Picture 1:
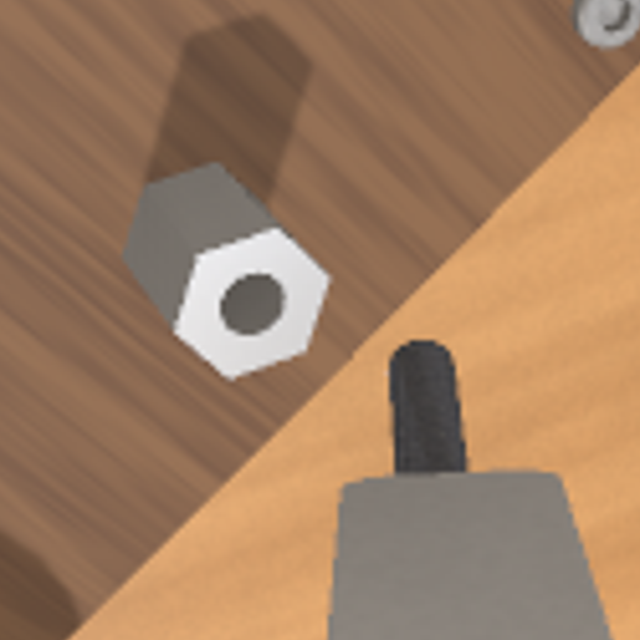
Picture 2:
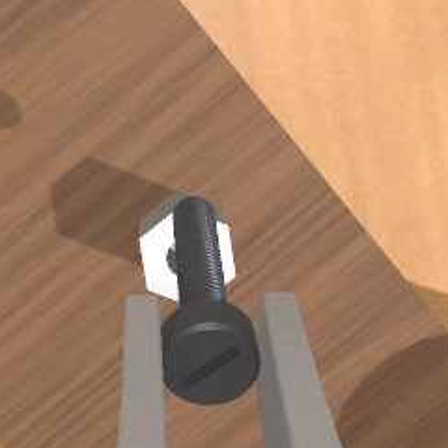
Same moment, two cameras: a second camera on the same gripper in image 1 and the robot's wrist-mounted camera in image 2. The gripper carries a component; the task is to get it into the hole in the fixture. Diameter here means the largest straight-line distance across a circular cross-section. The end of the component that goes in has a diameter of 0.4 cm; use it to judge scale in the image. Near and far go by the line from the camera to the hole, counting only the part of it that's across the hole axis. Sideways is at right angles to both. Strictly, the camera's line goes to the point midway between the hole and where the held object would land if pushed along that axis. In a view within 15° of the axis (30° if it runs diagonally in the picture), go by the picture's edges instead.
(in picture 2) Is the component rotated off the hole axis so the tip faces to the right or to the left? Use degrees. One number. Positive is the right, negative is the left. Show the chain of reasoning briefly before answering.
Tip at (193, 214)
20 mm back along its center line: (207, 342)
If it were straight, that would be at (202, 255)
The difference has a component of 5.7 px to the right
At about 13.09 px/mm, that's 5.7 / 13.09 = 0.4 mm
Its tail end leans asin(0.4 / 20) = 1° that way, so its tip points to the left
Final answer: -1
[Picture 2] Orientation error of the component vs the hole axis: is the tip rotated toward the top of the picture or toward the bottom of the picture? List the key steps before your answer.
Tip at (193, 214)
20 mm back along its center line: (207, 342)
If it were straight, that would be at (202, 255)
The difference has a component of 91.3 px toward the bottom of the picture
At about 12.93 px/mm, that's 91.3 / 12.93 = 7.1 mm
Its tail end leans asin(7.1 / 20) = 21° that way, so its tip points toward the top of the picture
Final answer: up
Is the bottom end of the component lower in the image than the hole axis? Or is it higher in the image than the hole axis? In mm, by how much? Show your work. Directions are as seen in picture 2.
Tip at (193, 214), hole at (187, 257)
Gap along the axis ≈ 11.6 mm
Pushed straight in, it lands at (189, 196)
Its miss has a component of 61.8 px toward the top of the picture
Scale that way ≈ 9.89 px/mm
Offset = 61.8 / 9.89 = 6.2 mm
Final answer: higher, 6.2 mm
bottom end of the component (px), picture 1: (421, 367)
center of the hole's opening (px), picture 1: (252, 304)
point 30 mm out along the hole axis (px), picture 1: (452, 546)
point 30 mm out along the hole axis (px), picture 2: (199, 331)
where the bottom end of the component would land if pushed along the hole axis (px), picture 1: (347, 288)
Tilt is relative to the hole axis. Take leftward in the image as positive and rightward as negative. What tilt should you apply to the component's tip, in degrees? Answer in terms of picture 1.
18°
